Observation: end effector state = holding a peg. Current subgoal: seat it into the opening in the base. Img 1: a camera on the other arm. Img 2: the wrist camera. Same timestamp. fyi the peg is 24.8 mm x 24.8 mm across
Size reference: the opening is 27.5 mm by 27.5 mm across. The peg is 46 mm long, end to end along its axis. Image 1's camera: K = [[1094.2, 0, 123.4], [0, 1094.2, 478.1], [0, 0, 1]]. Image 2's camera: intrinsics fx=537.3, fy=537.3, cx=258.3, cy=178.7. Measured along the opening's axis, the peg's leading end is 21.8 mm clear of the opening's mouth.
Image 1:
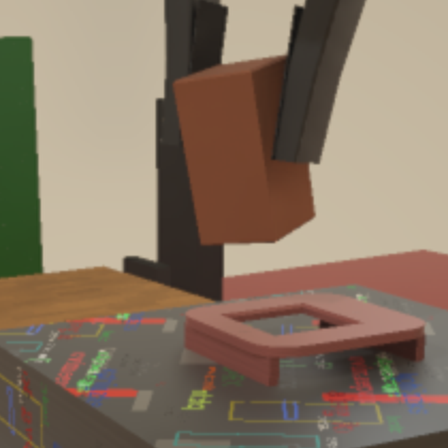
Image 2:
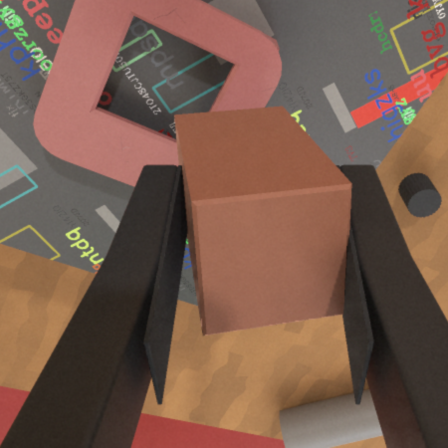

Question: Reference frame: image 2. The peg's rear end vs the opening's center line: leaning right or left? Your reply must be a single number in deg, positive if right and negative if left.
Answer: 6
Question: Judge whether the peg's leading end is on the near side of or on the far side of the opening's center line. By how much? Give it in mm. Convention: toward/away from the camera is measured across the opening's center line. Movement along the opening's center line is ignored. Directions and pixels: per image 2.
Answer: far side, 8.2 mm
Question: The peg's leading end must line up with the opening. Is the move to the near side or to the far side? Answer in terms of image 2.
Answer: near side
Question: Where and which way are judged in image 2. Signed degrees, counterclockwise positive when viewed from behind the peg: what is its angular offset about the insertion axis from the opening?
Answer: +29
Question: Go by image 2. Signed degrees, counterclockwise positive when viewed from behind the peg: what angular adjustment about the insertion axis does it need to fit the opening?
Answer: -29
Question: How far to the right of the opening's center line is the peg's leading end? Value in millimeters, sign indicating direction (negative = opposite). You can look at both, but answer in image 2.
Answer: 17.1
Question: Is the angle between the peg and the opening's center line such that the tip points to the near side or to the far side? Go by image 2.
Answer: far side
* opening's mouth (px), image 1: [290, 318]
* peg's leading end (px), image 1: [258, 232]
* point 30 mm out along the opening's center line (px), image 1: [294, 211]
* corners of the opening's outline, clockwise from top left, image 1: [224, 314], [302, 304], [359, 322], [276, 334]
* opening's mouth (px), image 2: [164, 88]
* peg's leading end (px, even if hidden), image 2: [231, 160]
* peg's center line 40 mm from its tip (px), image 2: [267, 244]
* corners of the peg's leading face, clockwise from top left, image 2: [177, 116], [279, 108], [280, 199], [185, 210]
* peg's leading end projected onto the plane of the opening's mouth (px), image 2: [228, 120]
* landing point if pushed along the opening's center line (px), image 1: [257, 305]
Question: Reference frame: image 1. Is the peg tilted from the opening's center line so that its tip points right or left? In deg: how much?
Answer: right, 10 deg
